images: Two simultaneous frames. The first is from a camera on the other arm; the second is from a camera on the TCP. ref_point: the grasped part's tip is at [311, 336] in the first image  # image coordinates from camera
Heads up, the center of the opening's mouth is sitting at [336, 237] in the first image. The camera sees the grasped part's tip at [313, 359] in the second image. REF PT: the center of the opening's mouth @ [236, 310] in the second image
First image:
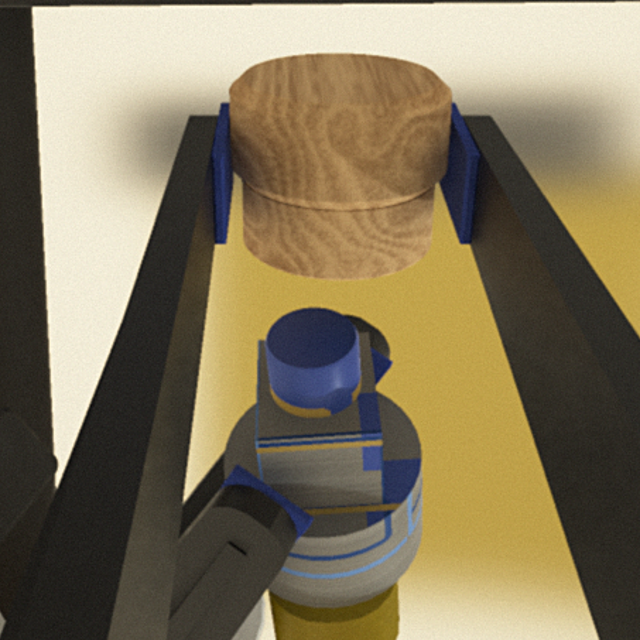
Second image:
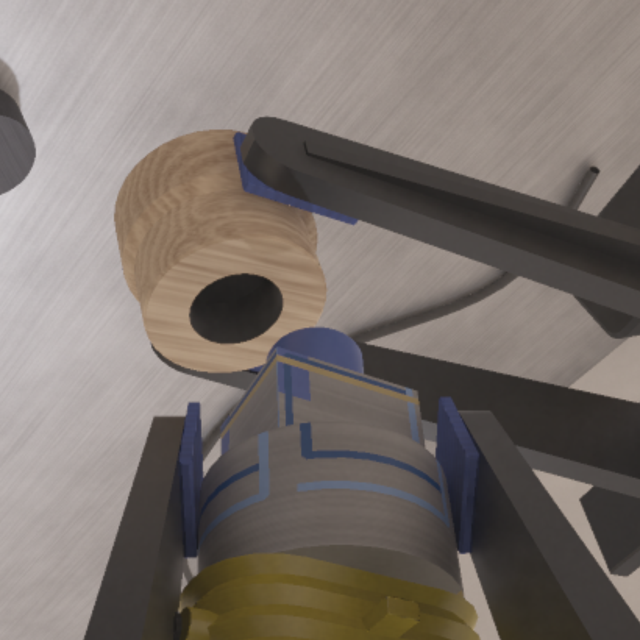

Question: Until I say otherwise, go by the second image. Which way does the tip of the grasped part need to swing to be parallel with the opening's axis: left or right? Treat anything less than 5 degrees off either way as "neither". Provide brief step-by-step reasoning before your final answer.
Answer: Tip at [313, 359]
30 mm back along its center line: [325, 545]
If it were straight, that would be at [374, 540]
The difference has a component of 48.2 px left
At about 8.4 px/mm, that's 48.2 / 8.4 = 5.7 mm
Its tail end leans asin(5.7 / 30) = 11° that way, so its tip points right
Final answer: left

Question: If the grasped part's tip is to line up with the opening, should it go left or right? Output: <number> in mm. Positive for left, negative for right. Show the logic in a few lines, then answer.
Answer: Tip at [313, 359], opening at [236, 310]
Gap along the axis ≈ 11.6 mm
Pushed straight in, it lands at [294, 300]
Its miss has a component of 58.1 px right
Scale that way ≈ 6.94 px/mm
Offset = 58.1 / 6.94 = 8.4 mm
Final answer: 8.4

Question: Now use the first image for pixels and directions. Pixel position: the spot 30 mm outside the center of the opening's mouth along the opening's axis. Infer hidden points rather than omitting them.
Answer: [332, 412]

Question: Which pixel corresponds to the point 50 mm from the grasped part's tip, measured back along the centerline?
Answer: [332, 561]

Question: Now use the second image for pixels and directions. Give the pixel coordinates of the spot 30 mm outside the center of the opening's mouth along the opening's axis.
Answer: [282, 475]

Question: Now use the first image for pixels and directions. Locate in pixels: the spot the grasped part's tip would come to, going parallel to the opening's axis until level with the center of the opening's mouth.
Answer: [312, 261]
